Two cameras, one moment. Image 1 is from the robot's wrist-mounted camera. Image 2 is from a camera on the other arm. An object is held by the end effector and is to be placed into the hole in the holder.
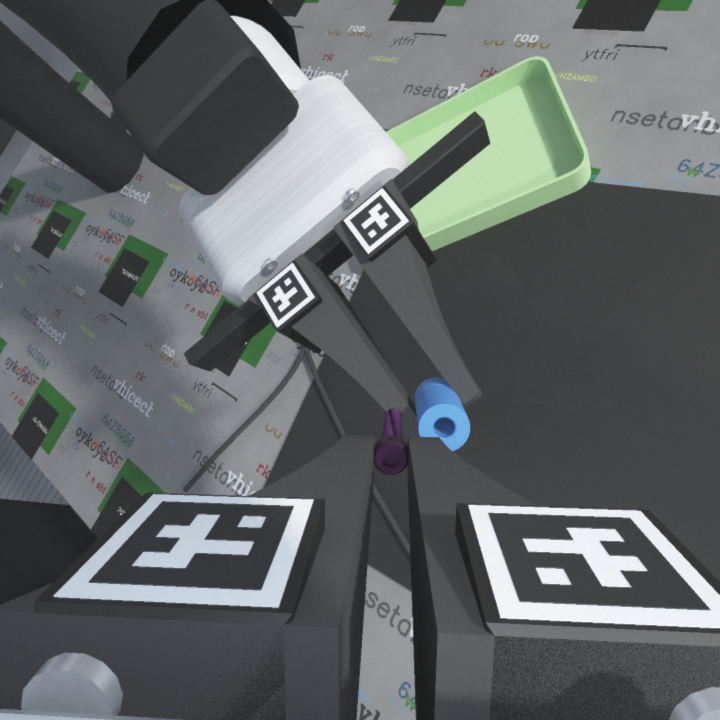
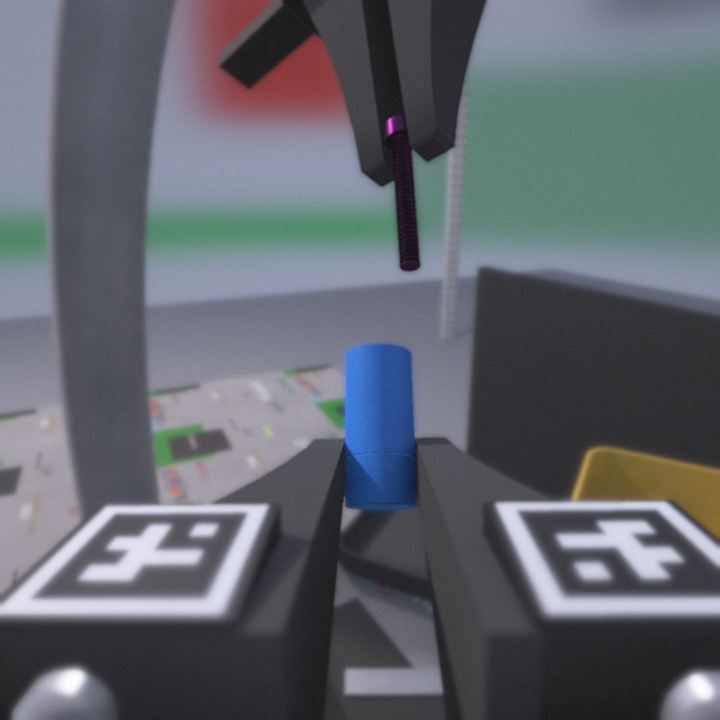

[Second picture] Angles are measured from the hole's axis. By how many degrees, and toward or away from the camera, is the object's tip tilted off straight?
3 degrees, away from the camera.
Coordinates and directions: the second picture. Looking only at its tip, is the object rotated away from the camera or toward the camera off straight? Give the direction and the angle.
Away from the camera, 3°
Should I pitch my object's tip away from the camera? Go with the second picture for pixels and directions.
No.
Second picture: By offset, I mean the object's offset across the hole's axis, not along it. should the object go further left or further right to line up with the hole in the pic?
further left
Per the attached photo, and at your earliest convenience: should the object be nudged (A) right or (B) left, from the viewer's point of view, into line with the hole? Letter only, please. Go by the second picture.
B
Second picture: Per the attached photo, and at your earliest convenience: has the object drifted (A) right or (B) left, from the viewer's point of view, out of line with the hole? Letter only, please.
A
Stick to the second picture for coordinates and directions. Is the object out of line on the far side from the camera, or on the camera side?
On the camera side, 12.9 mm.
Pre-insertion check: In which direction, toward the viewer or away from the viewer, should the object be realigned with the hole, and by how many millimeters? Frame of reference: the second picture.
Away from the viewer, 12.9 mm
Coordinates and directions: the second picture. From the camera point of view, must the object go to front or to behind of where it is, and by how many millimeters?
To behind, 12.9 mm
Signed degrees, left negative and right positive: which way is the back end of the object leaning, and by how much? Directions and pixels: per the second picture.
-2°
